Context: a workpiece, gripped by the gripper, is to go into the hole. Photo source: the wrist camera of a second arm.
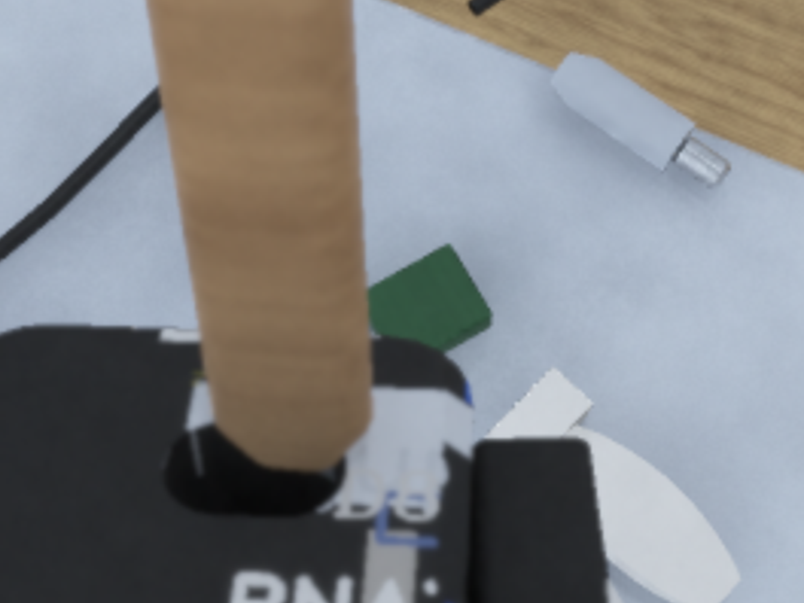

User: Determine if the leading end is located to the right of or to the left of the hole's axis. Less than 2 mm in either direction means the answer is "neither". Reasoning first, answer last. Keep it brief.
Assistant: Leading end at (296, 446), hole at (254, 468)
Gap along the axis ≈ 0.2 mm
Pushed straight in, it lands at (296, 448)
Its miss has a component of 43.8 px to the right
Scale that way ≈ 14.33 px/mm
Offset = 43.8 / 14.33 = 3.1 mm
Answer: right
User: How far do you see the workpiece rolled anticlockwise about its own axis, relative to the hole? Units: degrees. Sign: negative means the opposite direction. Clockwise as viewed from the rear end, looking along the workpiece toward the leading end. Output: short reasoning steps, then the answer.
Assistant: Across its leading end, its midline runs from (250, 442) to (342, 451)
Matched to the hole, that would run from (250, 445) to (343, 448)
So it's rolled about 5° clockwise
Answer: -5
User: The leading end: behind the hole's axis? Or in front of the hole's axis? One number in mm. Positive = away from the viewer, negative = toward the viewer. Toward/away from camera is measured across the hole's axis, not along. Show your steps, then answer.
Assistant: Leading end at (296, 446), hole at (254, 468)
Gap along the axis ≈ 0.2 mm
Pushed straight in, it lands at (296, 448)
Its miss has a component of 14.5 px away from the viewer
Scale that way ≈ 11.14 px/mm
Offset = 14.5 / 11.14 = 1.3 mm
Answer: +1.3
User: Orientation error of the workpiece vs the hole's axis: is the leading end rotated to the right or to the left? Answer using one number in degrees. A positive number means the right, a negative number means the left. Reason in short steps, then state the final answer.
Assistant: Leading end at (296, 446)
30 mm back along its center line: (261, 116)
If it were straight, that would be at (261, 116)
The difference has a component of 0.0 px to the left
At about 17.63 px/mm, that's 0.0 / 17.63 = 0.0 mm
Its rear end leans asin(0.0 / 30) = 0° that way
Answer: 0
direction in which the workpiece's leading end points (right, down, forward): [0.01, 0.66, 0.75]
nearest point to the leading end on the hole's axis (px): (254, 466)
